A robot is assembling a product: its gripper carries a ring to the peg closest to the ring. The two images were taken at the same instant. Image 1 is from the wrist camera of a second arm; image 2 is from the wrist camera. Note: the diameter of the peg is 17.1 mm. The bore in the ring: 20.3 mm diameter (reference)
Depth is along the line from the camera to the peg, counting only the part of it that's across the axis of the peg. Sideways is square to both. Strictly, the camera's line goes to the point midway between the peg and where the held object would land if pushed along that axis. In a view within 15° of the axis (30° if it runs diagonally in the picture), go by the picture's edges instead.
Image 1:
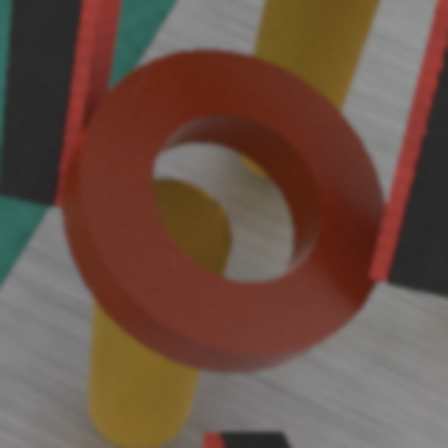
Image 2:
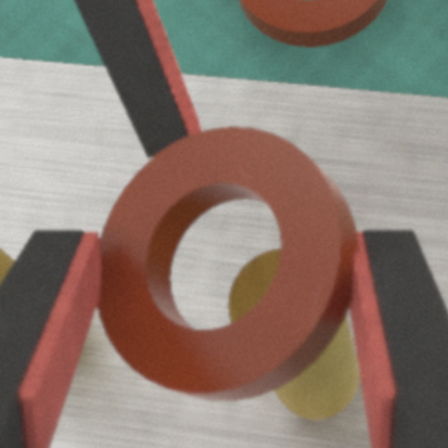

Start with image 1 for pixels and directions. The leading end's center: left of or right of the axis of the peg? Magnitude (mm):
6 mm right
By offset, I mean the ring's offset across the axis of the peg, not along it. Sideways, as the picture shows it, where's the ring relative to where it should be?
Too far right
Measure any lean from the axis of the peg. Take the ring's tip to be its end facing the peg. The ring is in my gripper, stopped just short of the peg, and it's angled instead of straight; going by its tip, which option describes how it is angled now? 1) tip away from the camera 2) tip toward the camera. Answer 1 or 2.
1
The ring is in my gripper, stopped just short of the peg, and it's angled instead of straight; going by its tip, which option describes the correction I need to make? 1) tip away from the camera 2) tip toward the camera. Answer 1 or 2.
2
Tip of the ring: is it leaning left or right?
Left.
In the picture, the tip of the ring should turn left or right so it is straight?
right
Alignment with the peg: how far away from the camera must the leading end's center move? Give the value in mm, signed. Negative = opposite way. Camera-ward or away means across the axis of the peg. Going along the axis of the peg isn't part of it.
+3
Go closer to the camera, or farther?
Farther.
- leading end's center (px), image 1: (213, 222)
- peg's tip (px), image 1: (164, 231)
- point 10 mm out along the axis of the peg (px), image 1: (171, 189)
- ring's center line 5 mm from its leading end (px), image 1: (230, 204)
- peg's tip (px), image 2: (284, 300)
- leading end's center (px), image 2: (234, 268)
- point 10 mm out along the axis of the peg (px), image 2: (276, 281)
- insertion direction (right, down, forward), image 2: [0.12, 0.37, 0.92]
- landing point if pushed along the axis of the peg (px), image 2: (244, 286)
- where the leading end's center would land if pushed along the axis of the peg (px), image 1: (205, 260)
